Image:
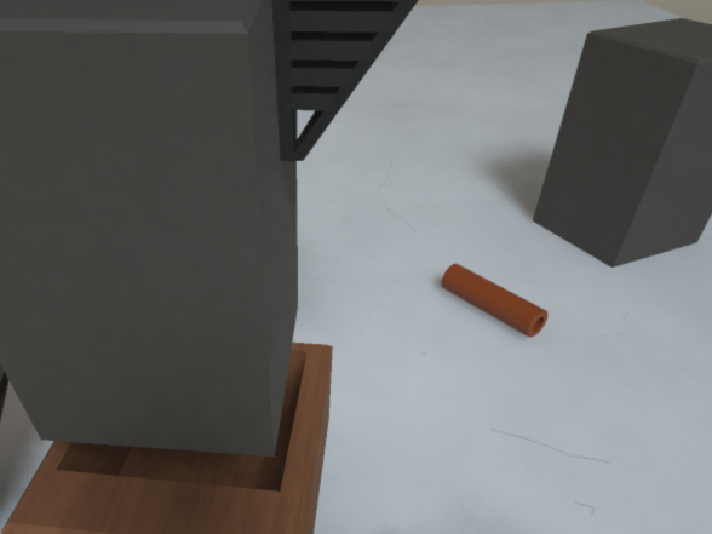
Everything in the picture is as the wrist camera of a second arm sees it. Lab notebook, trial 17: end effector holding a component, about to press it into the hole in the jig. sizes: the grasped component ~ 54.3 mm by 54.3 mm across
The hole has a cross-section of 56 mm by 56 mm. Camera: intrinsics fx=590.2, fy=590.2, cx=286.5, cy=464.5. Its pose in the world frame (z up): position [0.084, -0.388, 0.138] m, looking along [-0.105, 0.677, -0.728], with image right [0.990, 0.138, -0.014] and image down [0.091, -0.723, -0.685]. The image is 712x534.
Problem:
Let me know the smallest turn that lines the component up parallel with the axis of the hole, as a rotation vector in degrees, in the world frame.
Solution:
[-5, 0, 0]

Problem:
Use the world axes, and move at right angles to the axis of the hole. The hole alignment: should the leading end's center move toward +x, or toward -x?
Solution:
+x

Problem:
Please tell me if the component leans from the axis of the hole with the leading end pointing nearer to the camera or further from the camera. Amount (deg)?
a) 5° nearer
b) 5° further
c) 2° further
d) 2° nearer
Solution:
b

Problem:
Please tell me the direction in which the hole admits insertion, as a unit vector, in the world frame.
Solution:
[0.00, 0.00, -1.00]

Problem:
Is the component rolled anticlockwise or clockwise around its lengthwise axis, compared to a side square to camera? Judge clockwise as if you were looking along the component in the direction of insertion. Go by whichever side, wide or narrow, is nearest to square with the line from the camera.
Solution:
clockwise

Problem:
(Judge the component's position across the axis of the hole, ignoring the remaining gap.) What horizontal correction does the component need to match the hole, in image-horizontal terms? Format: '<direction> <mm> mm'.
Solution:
right 1.4 mm

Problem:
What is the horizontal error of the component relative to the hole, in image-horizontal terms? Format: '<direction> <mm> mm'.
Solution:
left 1.4 mm

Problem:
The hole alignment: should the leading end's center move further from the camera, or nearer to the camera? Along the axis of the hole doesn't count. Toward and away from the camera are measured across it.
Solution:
further

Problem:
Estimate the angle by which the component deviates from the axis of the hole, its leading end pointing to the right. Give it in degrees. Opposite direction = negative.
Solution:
2

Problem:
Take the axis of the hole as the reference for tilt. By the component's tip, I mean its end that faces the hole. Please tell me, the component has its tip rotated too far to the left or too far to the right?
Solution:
Too far to the right.
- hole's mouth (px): (194,404)
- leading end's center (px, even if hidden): (182,369)
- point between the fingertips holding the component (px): (136,149)
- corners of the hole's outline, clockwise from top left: (128,338), (307,351), (280,491), (56,469)
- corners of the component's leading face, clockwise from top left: (113,301), (294,310), (270,455), (48,439)
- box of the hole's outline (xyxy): [56, 338, 307, 491]
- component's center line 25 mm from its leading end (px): (164,286)
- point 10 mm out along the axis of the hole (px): (189,375)

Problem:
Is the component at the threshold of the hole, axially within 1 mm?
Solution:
no
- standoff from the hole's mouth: 13.2 mm
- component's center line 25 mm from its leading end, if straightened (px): (166,280)
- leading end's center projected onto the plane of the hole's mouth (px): (189,408)
